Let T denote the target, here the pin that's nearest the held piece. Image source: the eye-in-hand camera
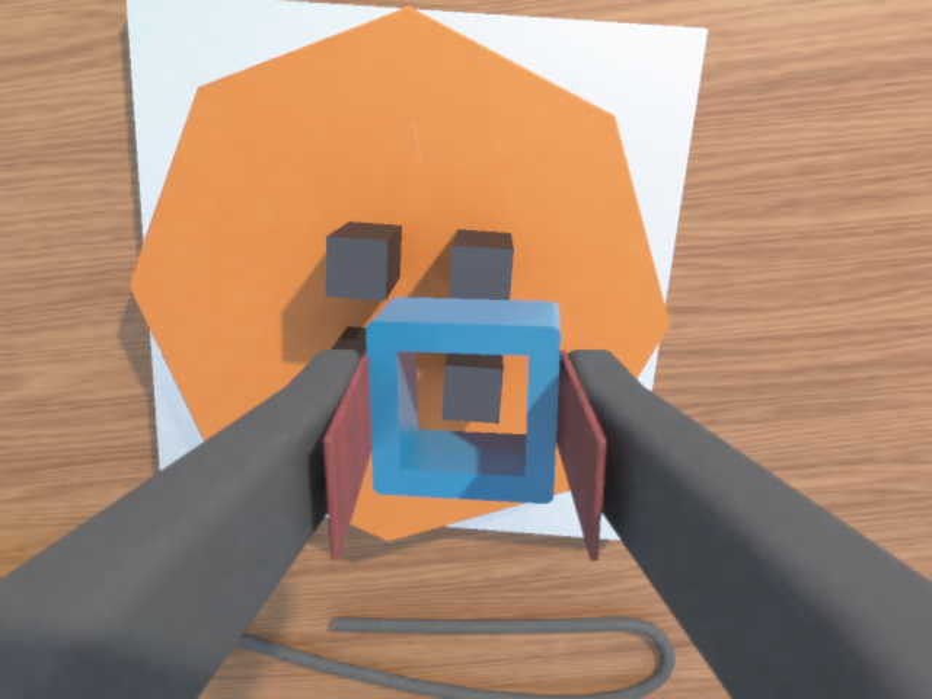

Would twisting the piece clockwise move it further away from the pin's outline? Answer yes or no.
No
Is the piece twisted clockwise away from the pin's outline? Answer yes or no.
No
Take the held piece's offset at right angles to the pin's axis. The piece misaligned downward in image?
Yes
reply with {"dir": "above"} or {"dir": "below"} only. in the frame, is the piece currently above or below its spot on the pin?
{"dir": "below"}
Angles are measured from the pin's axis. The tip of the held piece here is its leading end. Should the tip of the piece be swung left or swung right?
It should be swung left.
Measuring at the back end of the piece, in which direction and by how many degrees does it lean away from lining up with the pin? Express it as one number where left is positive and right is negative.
+4°
